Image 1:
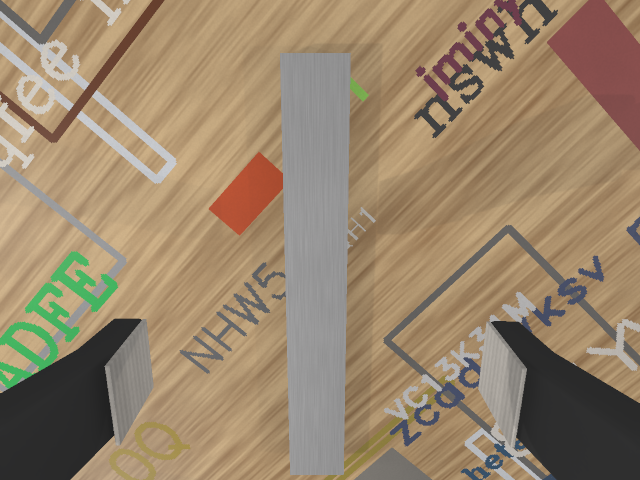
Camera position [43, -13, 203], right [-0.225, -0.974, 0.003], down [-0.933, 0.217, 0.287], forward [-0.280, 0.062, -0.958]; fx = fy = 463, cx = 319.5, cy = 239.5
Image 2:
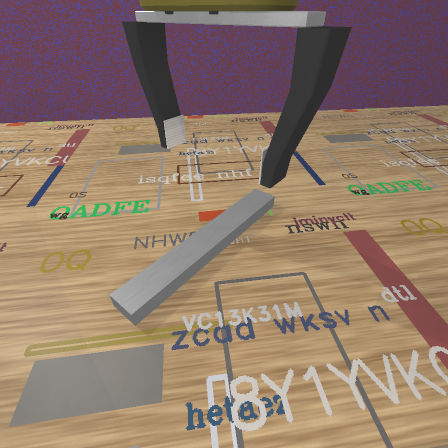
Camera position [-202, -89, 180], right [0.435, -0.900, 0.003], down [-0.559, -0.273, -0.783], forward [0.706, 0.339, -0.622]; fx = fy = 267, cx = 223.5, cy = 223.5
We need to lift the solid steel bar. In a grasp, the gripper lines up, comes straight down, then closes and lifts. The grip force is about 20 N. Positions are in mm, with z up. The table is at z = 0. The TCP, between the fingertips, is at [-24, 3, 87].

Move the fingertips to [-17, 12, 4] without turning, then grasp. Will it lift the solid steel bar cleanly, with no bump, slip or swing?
Yes

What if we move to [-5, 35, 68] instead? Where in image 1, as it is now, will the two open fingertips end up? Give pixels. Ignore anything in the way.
[57, 291] and [356, 293]

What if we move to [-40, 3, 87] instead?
[168, 402] and [489, 404]
